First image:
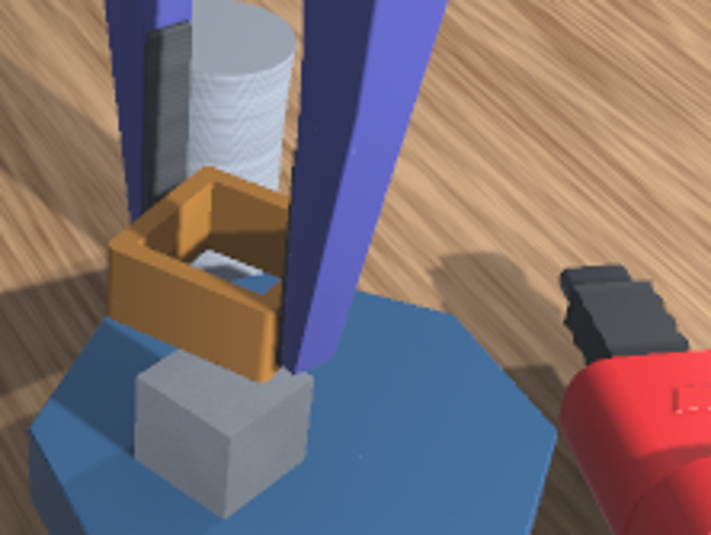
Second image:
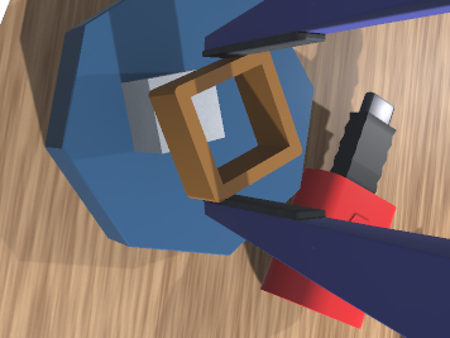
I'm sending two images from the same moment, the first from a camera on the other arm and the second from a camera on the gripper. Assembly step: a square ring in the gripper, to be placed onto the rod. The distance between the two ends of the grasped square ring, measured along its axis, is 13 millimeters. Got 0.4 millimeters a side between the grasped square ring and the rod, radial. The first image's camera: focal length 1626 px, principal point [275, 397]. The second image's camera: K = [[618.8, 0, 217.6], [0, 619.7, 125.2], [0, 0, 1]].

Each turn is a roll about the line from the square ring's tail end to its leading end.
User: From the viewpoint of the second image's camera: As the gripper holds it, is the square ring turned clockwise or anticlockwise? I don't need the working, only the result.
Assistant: Anticlockwise
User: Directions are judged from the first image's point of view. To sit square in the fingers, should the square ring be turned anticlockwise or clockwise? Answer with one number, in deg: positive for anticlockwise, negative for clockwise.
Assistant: -23
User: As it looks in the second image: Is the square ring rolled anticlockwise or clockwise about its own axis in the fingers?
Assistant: Anticlockwise
